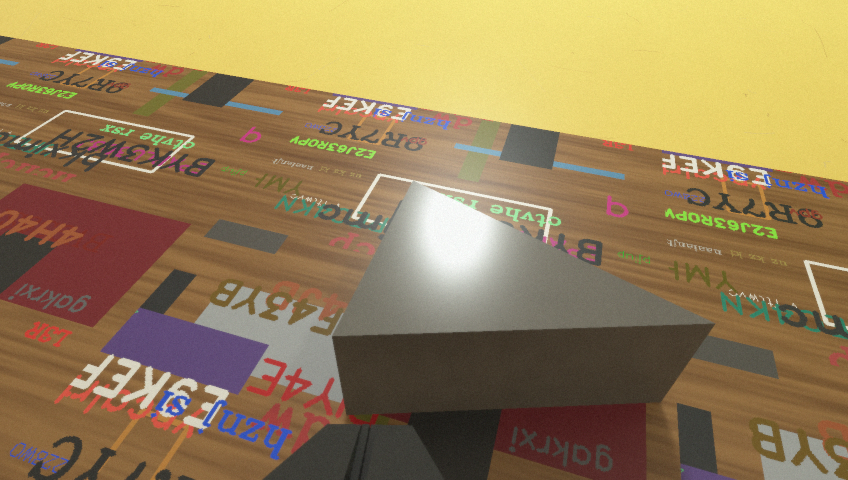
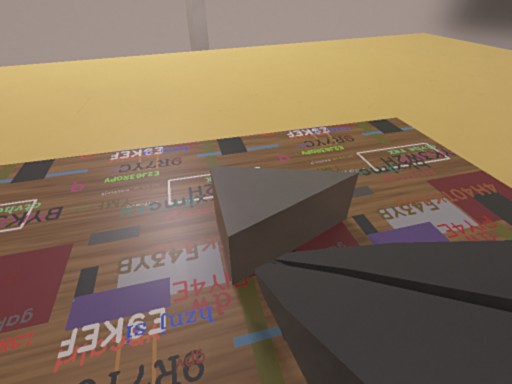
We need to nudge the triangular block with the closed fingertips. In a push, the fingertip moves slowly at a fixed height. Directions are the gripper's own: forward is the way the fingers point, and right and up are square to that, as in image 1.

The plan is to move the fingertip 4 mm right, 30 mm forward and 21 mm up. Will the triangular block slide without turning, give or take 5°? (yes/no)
no
